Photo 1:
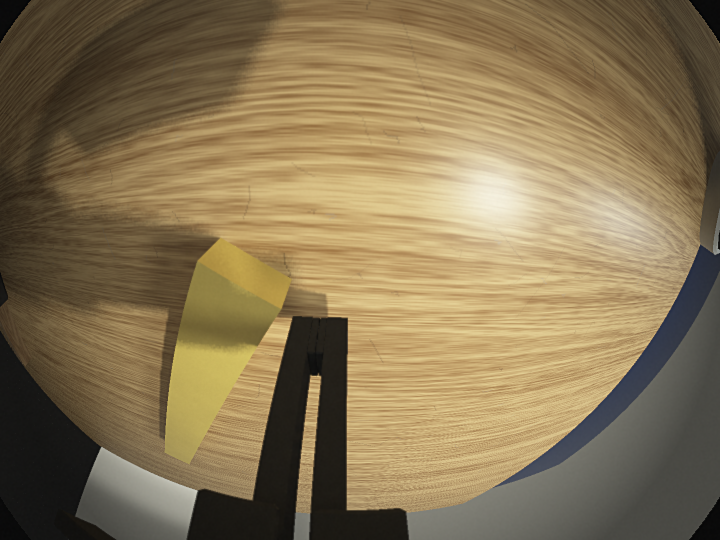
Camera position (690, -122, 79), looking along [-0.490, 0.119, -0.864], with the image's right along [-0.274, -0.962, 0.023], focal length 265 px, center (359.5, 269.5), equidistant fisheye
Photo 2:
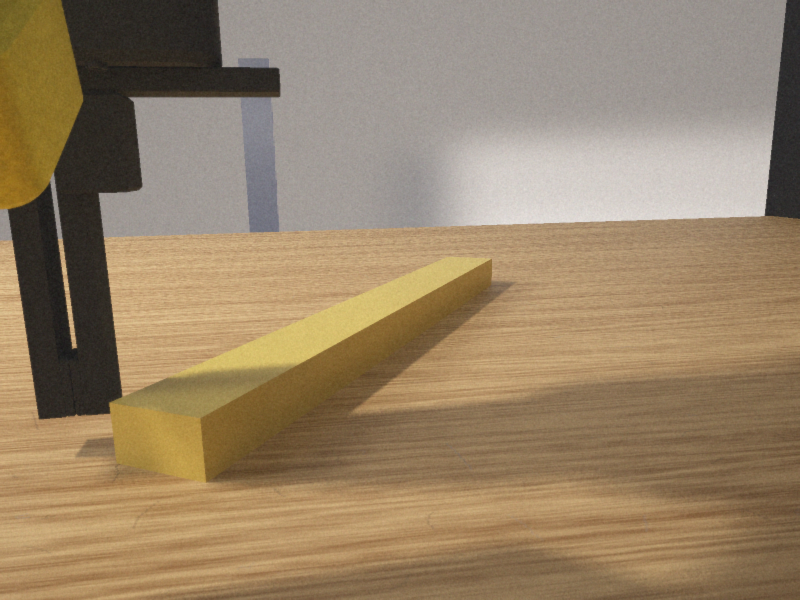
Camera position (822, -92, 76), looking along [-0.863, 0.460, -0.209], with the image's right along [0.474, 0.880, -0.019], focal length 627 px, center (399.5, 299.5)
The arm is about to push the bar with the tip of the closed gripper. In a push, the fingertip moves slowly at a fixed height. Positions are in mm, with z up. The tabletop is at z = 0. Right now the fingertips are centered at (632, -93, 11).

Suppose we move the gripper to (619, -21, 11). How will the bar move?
It slides, and turns counterclockwise by about 10° (seen from above).
